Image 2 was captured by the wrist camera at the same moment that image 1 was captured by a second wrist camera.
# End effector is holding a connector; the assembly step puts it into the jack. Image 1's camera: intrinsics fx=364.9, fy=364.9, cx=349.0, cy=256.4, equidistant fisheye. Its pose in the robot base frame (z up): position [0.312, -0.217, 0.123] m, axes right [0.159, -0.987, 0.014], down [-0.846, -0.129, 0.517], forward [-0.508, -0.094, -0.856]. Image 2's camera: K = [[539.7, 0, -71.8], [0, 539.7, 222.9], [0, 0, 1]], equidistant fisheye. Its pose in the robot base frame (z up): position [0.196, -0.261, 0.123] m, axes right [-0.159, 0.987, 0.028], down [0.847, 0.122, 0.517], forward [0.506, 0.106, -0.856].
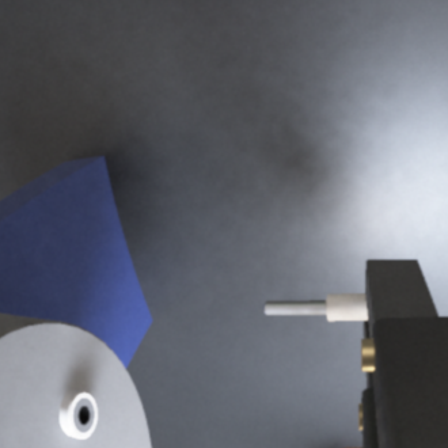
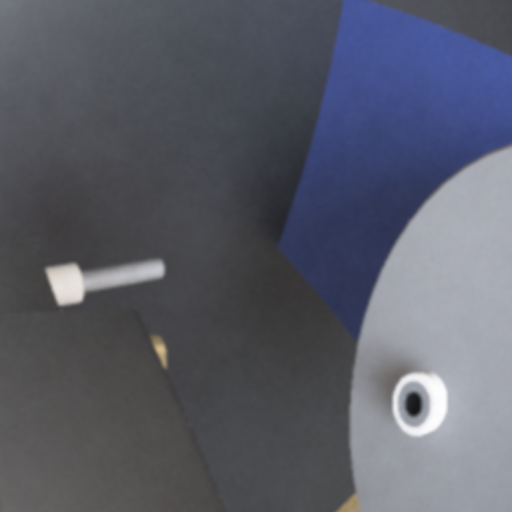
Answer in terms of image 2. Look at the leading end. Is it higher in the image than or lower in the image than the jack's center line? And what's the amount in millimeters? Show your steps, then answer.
Leading end at [161, 267], jack at [413, 404]
Gap along the axis ≈ 37.1 mm
Pushed straight in, it lands at [302, 260]
Its miss has a component of 159.3 px toward the top of the picture
Scale that way ≈ 5.09 px/mm
Offset = 159.3 / 5.09 = 31.3 mm
Answer: 31.3 mm higher

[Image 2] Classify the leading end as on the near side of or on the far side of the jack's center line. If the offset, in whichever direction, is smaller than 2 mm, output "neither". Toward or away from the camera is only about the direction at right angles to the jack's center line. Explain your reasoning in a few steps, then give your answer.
Image 2: leading end at [161, 267], jack at [413, 404]
Image 1: leading end at [265, 308], jack at [84, 415]
Let g be the gap along the axis, d the offset away from image 2's camera, and s the offset downward in image 2
s ≈ -31.3 mm
In image 2 it looks 39.9 mm out along the axis: 0.63 g + 0.76 d + 0.18 s = 39.9
In image 1 it looks 42.4 mm out along the axis: 0.77 g - 0.18 d - 0.61 s = 42.4
Solving: g = 37.1 mm, d = 29.2 mm
Answer: Far side

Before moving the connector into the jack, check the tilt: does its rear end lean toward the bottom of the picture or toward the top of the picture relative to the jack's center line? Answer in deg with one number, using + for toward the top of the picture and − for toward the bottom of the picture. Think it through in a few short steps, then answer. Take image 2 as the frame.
Leading end at [161, 267]
20 mm back along its center line: [66, 284]
If it were straight, that would be at [64, 270]
The difference has a component of 13.8 px toward the bottom of the picture
At about 5.36 px/mm, that's 13.8 / 5.36 = 2.6 mm
Its rear end leans asin(2.6 / 20) = 7° that way, so its leading end points toward the top of the picture
Answer: -7
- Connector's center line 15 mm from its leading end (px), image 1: [317, 307]
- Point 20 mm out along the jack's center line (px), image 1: [155, 430]
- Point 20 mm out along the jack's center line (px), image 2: [341, 426]
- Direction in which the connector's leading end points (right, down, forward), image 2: [0.99, -0.14, 0.05]
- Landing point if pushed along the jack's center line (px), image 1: [150, 304]
